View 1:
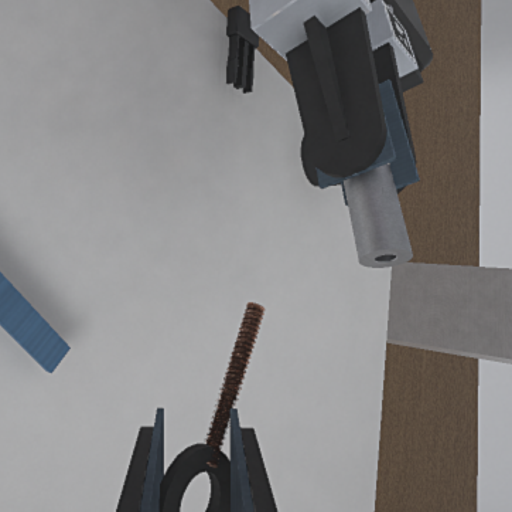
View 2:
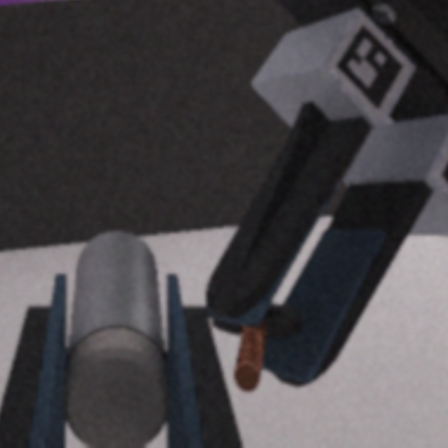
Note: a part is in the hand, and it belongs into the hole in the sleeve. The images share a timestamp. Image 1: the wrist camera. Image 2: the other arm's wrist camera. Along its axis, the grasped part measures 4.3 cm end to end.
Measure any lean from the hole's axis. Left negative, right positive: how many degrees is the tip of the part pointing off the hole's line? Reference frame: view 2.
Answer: -9.4°

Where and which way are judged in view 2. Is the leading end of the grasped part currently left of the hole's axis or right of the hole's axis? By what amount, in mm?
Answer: Right, 16 mm

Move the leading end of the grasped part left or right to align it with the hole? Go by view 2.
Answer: Left

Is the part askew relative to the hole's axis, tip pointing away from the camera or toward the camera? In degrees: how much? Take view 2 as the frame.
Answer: Toward, 18.6°

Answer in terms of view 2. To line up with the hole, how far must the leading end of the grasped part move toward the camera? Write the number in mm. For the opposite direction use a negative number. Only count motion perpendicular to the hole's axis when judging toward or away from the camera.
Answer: +23

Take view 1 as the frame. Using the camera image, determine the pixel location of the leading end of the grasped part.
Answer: (256, 305)

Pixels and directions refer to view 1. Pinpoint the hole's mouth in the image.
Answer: (385, 258)

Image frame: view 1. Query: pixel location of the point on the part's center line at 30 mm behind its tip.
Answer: (205, 470)

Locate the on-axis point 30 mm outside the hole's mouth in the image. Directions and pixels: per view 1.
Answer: (421, 419)

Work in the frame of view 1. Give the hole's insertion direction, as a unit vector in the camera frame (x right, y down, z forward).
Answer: [0.01, -0.85, 0.53]

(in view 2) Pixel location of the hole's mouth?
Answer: (116, 272)

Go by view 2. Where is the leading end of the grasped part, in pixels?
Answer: (246, 377)

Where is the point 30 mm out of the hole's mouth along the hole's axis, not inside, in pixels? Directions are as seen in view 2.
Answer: (116, 182)

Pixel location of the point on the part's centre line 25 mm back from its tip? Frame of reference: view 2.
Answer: (254, 332)

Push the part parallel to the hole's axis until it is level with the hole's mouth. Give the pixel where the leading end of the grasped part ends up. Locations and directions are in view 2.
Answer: (259, 426)

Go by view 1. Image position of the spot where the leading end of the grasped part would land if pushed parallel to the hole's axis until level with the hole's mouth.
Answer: (253, 259)
